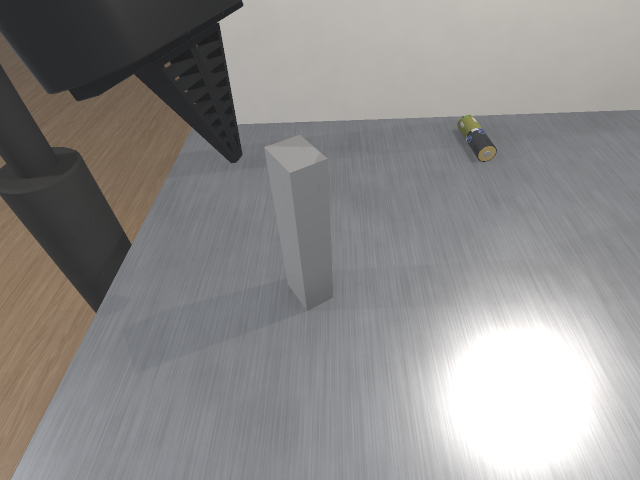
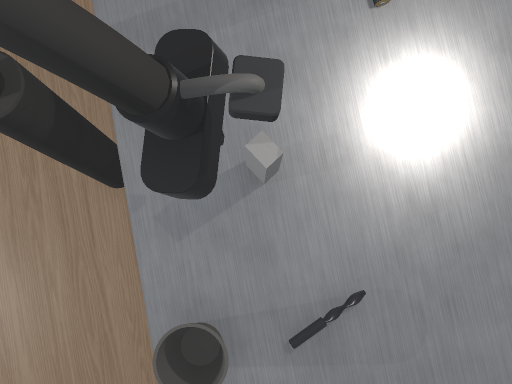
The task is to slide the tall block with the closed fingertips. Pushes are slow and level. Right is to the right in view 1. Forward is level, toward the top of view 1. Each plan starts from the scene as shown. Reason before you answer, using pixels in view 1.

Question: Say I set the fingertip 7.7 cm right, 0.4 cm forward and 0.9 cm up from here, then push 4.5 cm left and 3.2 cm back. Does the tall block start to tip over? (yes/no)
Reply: Center of mass: (303, 233)
Path: (356, 137) to (282, 169)
The push is 12.1 cm up, and the edge of the base is 1.2 cm past the center of mass.
Tipping takes table friction over about 0.1, and most tables have more.
Answer: yes

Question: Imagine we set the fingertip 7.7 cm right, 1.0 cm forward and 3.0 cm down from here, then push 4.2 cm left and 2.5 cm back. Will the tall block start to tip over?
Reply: Center of mass: (303, 233)
Path: (354, 182) to (294, 207)
The push is 8.2 cm up, and the edge of the base is 1.3 cm past the center of mass.
Tipping takes table friction over about 0.2, and most tables have more.
Answer: Yes
